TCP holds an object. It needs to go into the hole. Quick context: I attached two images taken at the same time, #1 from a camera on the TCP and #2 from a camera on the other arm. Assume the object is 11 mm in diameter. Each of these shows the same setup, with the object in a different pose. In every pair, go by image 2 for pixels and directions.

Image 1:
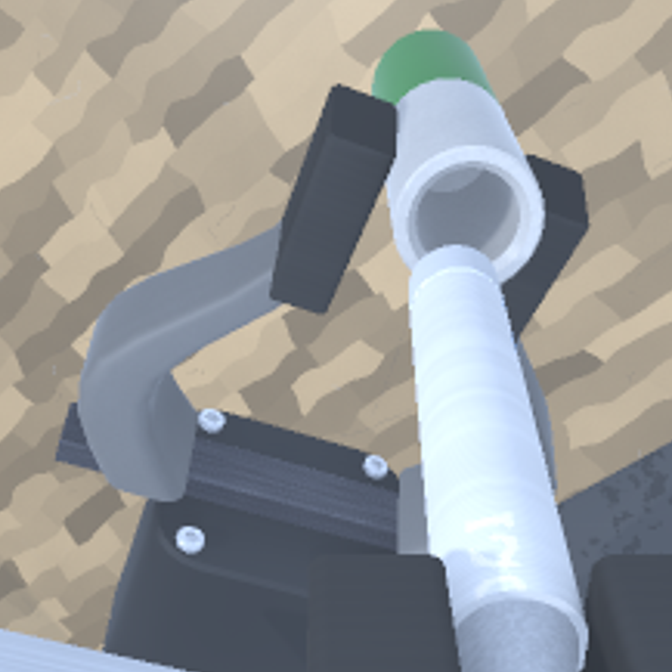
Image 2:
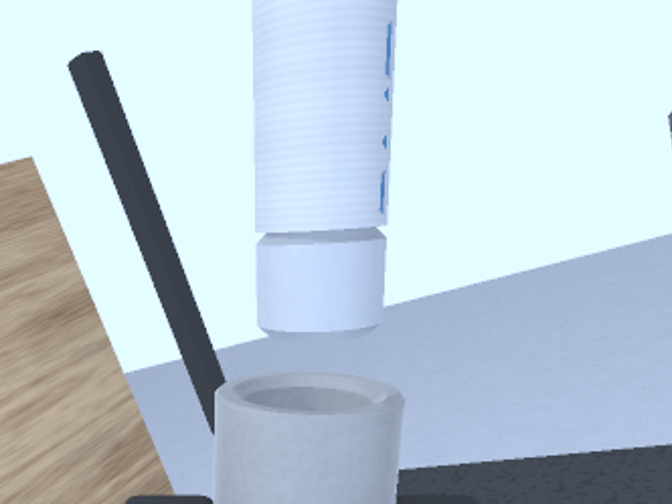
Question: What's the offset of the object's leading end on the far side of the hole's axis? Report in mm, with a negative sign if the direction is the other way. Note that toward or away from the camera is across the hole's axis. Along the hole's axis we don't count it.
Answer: -5.7
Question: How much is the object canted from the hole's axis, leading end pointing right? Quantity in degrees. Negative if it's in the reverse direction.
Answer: 2.4
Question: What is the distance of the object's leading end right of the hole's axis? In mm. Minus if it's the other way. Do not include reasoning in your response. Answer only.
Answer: 0.7
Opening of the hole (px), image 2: [308, 390]
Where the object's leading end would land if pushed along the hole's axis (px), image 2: [314, 405]

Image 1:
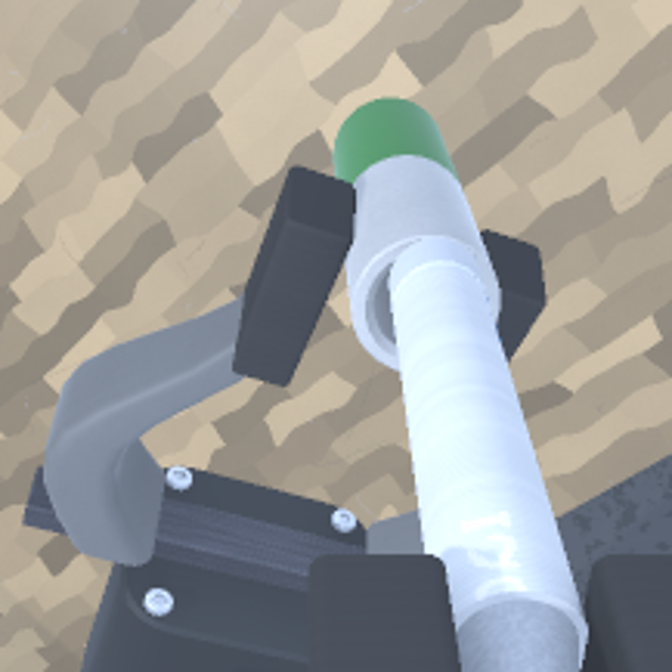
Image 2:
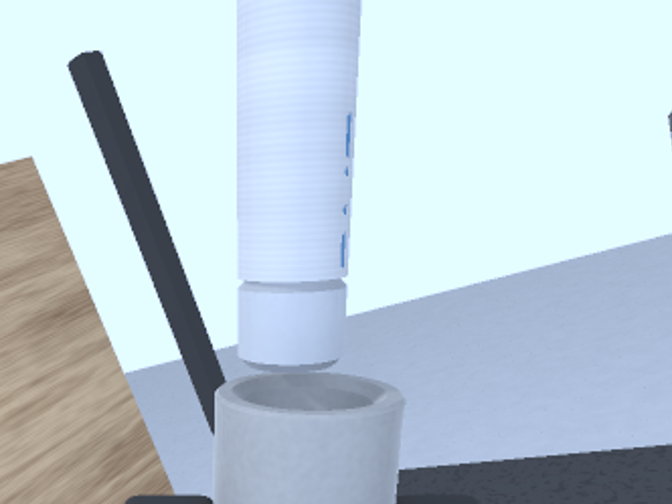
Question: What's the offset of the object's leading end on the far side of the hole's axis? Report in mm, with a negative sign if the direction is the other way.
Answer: 4.4
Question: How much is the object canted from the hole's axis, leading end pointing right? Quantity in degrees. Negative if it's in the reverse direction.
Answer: 1.1
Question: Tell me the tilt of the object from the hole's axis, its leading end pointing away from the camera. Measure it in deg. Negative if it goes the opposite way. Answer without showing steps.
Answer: 0.6
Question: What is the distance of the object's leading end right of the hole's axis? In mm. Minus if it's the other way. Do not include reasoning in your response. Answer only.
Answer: -2.0
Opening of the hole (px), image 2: [308, 390]
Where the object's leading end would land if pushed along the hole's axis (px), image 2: [289, 380]

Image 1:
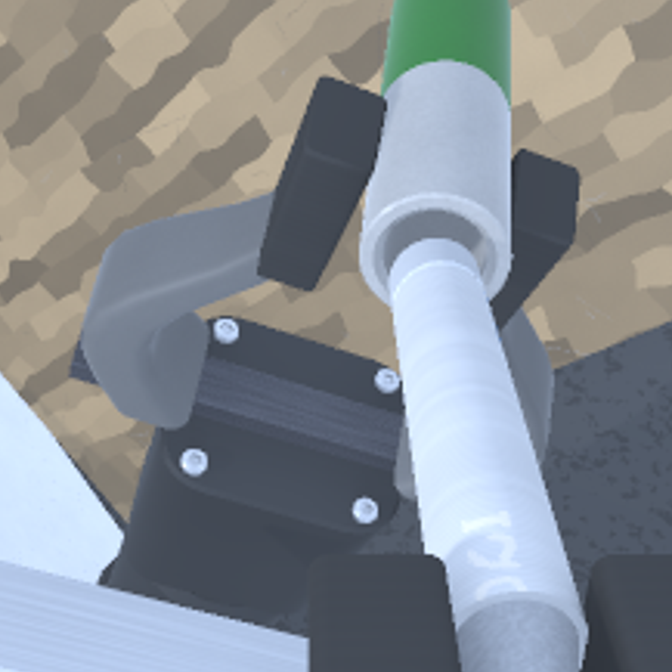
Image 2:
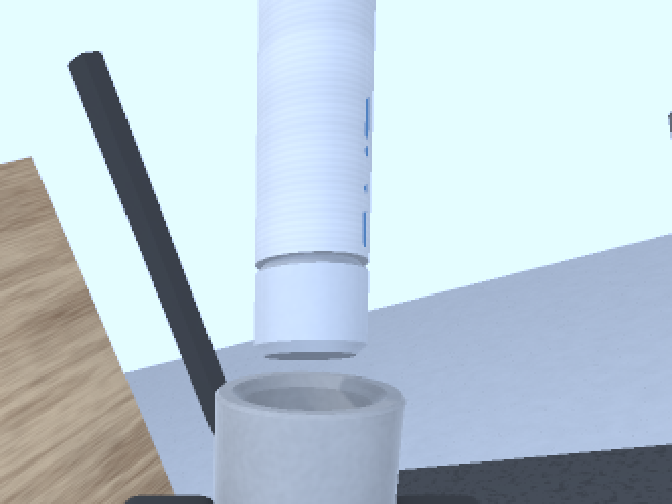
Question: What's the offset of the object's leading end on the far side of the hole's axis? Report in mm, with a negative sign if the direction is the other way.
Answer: 0.0
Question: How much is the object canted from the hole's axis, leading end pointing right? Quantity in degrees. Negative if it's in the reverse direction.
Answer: 1.9
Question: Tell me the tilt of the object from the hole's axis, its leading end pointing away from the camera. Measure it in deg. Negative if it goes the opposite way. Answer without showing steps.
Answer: -16.1
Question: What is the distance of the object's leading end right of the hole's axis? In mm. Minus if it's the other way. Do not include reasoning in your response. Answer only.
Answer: 0.0
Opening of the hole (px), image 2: [308, 390]
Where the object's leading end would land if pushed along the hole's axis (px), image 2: [307, 390]

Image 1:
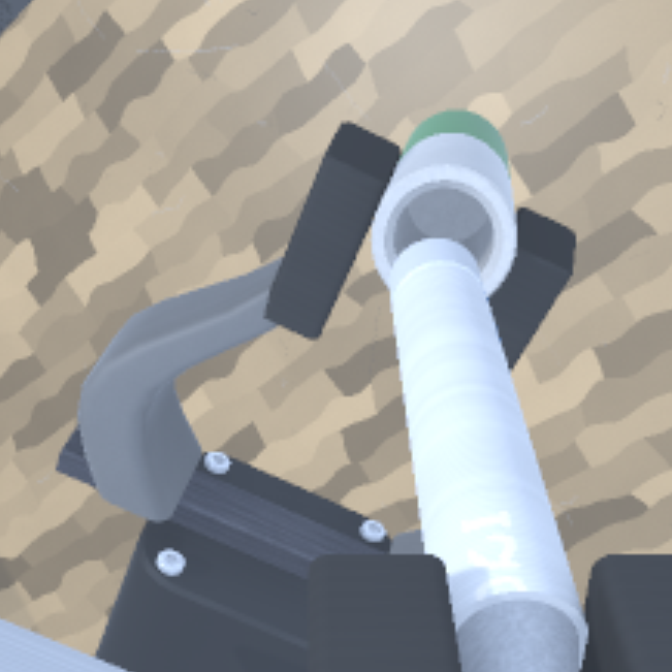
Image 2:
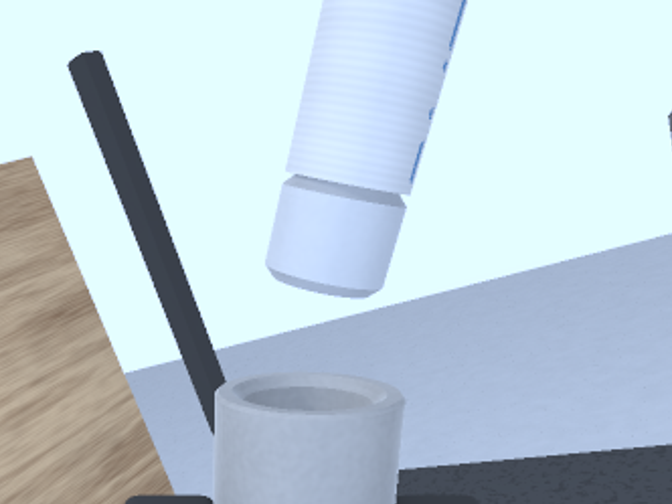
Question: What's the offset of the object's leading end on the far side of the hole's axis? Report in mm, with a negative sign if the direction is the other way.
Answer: -2.2
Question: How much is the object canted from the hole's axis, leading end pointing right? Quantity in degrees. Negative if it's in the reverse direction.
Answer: -11.5
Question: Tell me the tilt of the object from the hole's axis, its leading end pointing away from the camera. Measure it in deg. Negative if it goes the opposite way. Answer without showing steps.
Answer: 3.0
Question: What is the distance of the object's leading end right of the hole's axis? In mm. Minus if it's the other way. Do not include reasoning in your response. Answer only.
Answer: 0.6
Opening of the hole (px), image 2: [308, 390]
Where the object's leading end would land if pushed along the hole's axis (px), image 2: [314, 396]
